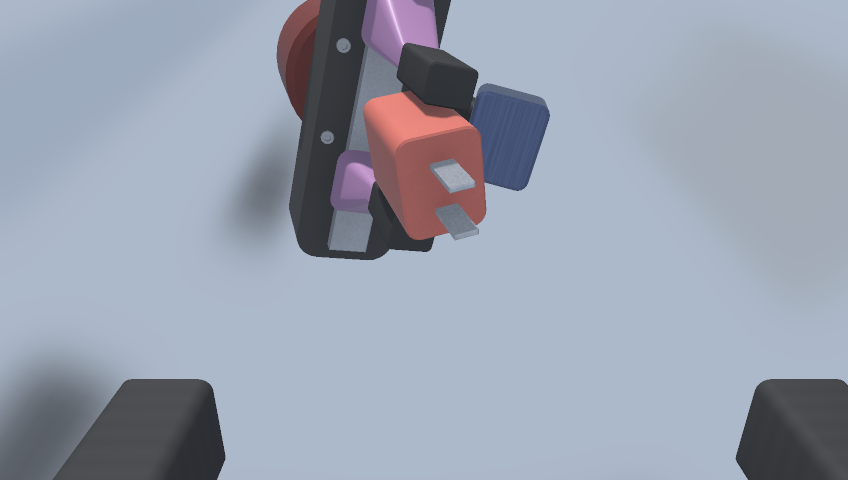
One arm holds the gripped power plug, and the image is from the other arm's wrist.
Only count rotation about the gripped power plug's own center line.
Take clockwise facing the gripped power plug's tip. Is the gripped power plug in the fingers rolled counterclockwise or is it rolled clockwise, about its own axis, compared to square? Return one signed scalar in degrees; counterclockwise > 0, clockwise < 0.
+21
